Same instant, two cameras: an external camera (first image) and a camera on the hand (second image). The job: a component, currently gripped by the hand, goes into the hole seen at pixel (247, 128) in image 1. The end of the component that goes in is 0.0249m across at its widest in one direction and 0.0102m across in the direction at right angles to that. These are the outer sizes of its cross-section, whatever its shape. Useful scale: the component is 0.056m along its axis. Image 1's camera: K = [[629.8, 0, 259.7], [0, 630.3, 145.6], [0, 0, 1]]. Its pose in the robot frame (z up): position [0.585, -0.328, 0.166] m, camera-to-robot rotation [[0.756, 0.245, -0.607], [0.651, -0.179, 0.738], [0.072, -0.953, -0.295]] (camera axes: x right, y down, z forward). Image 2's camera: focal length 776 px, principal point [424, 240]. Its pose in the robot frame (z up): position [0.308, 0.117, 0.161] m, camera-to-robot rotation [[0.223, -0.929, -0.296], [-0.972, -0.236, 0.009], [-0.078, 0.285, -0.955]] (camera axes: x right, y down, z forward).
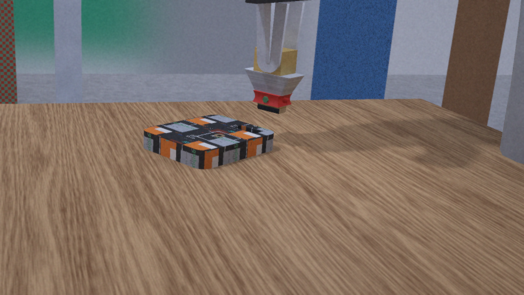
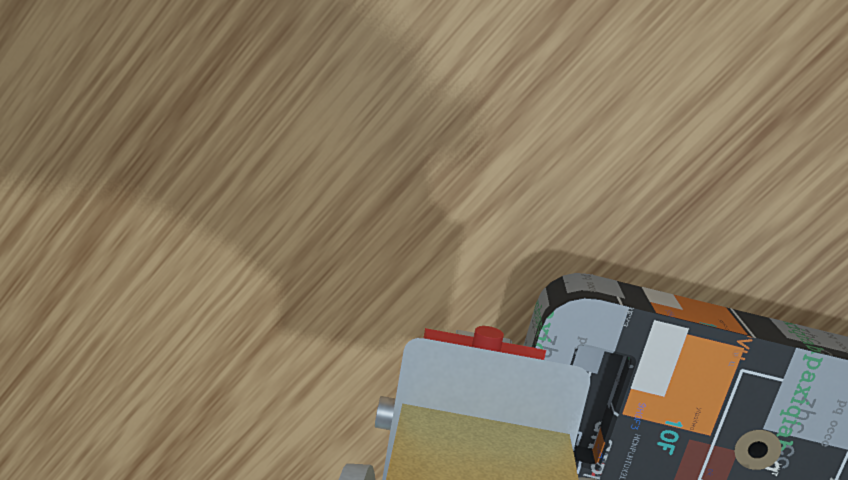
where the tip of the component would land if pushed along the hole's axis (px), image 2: [473, 359]
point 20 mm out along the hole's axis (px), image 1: [249, 106]
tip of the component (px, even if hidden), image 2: [472, 391]

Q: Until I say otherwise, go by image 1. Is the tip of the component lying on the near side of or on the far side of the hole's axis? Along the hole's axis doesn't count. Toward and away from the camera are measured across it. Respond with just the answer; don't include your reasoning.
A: far side

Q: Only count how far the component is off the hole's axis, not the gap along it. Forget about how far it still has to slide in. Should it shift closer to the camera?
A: Yes
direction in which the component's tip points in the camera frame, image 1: [-0.07, 0.95, 0.29]
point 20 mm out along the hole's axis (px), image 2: [602, 462]
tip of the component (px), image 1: [271, 110]
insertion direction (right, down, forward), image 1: [-0.07, 0.95, 0.29]

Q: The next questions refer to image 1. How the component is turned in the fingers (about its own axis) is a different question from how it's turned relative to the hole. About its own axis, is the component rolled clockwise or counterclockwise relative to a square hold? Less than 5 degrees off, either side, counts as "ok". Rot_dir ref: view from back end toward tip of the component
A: clockwise
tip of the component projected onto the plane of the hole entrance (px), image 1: [270, 125]
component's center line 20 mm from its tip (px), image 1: [273, 88]
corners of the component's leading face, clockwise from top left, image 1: [257, 108], [264, 107], [285, 112], [278, 114]
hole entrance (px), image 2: [588, 408]

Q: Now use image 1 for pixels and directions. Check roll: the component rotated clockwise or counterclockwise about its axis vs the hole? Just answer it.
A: counterclockwise

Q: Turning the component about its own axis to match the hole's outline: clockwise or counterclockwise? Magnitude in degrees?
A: clockwise, 4 degrees

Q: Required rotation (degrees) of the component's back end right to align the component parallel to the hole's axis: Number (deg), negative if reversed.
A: 0

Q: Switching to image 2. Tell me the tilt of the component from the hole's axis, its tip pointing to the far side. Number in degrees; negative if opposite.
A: 0

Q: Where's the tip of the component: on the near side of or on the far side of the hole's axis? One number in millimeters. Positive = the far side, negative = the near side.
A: -13.4

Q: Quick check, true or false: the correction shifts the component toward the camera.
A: False

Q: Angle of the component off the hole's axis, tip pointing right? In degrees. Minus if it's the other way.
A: 0
